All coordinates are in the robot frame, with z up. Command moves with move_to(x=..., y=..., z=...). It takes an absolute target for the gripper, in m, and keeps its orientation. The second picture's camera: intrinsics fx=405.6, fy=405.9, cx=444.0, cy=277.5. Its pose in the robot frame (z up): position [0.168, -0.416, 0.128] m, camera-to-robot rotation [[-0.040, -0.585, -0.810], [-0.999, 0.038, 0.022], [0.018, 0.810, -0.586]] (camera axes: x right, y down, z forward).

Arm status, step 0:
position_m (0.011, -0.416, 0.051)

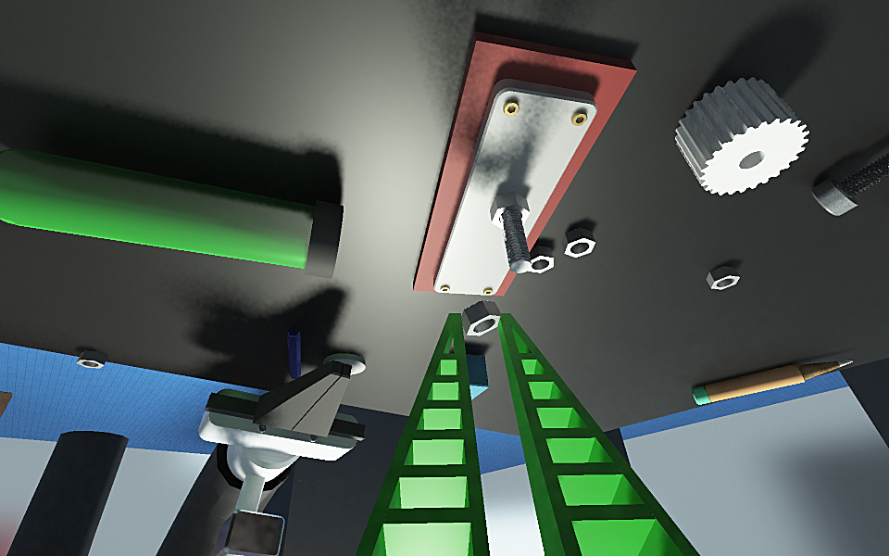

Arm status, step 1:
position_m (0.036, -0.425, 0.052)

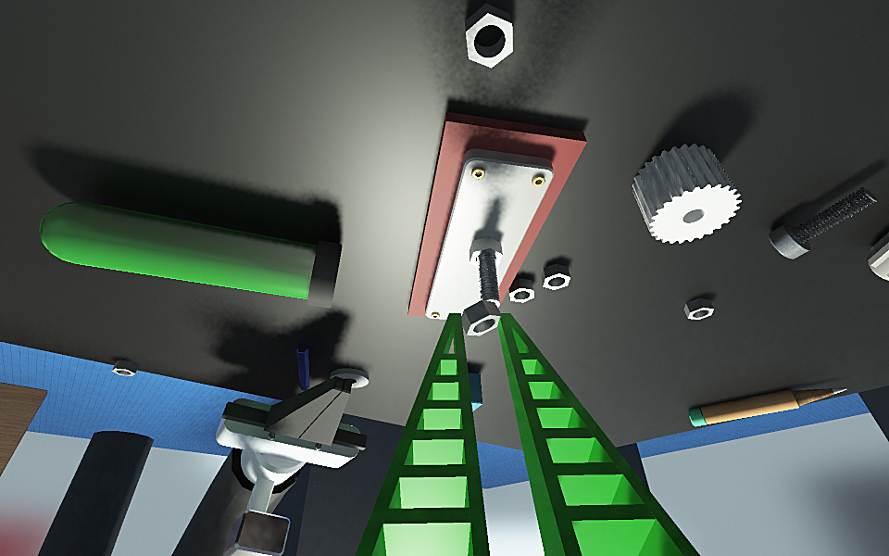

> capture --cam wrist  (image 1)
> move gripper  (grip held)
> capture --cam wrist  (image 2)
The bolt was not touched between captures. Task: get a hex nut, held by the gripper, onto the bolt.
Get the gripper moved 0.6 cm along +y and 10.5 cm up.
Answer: move_to(x=0.036, y=-0.419, z=0.157)

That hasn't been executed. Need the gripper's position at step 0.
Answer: (0.011, -0.416, 0.051)

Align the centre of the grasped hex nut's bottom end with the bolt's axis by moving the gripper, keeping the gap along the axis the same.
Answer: move_to(x=0.028, y=-0.431, z=0.052)
